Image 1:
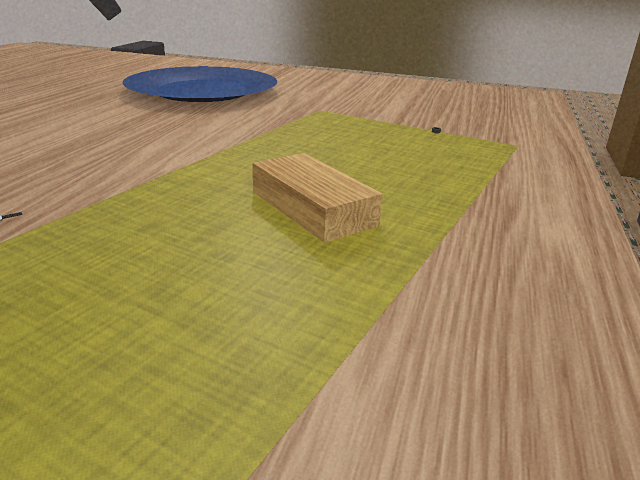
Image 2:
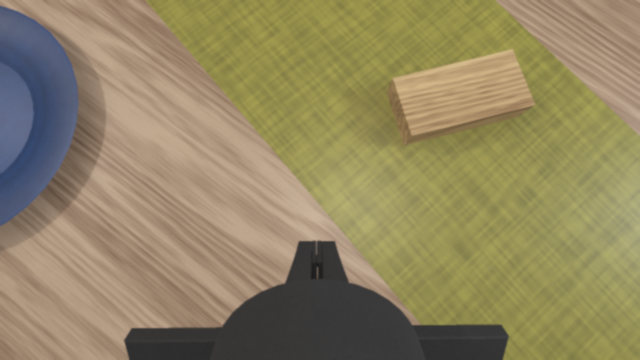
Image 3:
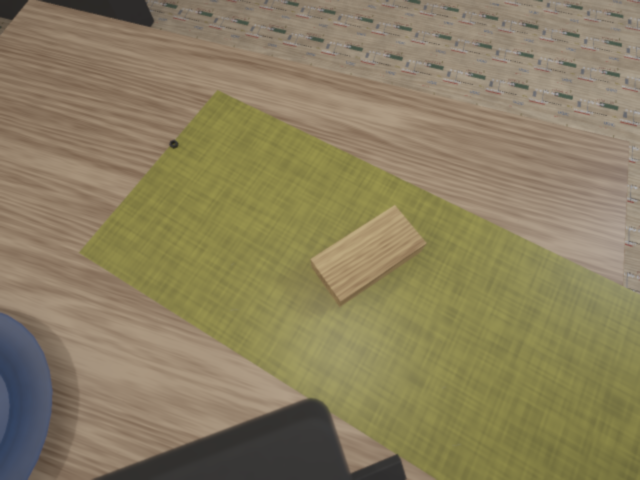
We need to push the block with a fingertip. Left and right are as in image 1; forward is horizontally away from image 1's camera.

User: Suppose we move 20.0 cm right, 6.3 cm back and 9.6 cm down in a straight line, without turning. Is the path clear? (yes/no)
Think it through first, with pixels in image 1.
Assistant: Path of the gripper's tip: (115, 15) to (349, 156)
Height above the table: 13.9 cm to 4.4 cm
Nothing is in the way.
Answer: yes
